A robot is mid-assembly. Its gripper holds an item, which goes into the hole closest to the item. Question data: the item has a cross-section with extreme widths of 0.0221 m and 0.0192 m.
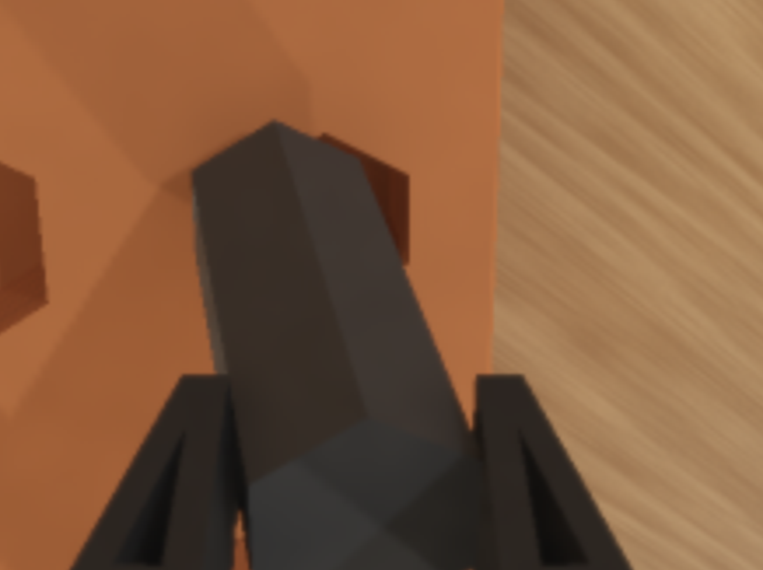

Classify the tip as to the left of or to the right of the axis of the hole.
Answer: Left
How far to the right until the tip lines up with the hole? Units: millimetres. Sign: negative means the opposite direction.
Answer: +5.3
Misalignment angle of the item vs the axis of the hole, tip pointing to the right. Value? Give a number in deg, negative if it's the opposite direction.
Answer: -2
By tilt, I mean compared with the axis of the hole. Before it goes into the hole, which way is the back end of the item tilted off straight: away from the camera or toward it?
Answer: The back end is tilted 5° away from the camera.
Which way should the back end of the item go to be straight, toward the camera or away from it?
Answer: Toward the camera, by 5°.
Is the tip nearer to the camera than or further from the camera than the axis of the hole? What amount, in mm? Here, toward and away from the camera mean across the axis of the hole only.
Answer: Nearer, 6.0 mm
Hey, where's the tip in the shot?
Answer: (276, 207)
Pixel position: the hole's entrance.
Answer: (325, 224)
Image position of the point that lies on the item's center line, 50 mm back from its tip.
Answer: (348, 461)
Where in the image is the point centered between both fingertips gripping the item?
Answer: (352, 446)
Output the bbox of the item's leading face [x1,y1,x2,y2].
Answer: [191, 124, 358, 287]
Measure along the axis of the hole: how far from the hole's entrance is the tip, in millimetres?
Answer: 5.8 mm
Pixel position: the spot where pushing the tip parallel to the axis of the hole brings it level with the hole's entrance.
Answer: (272, 189)
